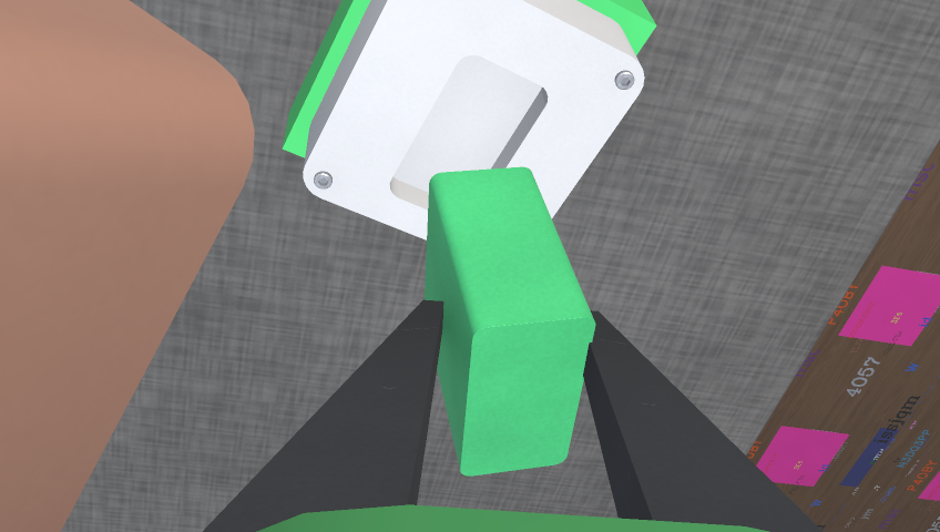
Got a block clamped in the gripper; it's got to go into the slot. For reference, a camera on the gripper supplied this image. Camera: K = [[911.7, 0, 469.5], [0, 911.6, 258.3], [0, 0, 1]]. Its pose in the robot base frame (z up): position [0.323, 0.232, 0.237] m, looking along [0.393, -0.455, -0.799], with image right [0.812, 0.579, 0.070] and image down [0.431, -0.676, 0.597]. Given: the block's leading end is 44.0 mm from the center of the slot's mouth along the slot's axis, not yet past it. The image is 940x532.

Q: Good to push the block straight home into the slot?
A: Not yet. Tilt the block's rear end 6.8° to the left and 6.0° toward the viewer, pivoting on its leading end. Turn it 25.6° clockwise, as seen from its rear end. Then guide it straight in.

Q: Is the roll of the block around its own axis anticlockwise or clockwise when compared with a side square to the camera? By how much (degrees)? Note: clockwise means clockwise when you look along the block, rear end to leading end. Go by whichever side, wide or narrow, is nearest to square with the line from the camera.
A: clockwise, 16.8°

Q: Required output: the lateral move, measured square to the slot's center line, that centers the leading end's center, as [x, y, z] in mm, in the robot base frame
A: [1.5, -0.1, 0.0]

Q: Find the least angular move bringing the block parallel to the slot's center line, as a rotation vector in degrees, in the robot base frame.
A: [0, -9, 0]

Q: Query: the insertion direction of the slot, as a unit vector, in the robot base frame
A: [0.00, 0.00, -1.00]

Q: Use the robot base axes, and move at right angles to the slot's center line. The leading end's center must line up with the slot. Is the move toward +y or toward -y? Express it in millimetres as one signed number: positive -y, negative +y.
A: 0

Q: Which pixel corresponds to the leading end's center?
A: (475, 247)

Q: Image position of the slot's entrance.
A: (466, 143)

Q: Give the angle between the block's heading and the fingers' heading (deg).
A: 30.5°

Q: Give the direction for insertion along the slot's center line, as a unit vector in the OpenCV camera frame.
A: [-0.07, -0.60, 0.80]

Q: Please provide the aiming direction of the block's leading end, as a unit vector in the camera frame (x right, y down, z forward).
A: [-0.20, -0.66, 0.73]

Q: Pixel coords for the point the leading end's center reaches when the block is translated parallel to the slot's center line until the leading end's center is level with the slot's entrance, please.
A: (461, 140)

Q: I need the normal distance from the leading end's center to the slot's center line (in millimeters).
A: 2 mm
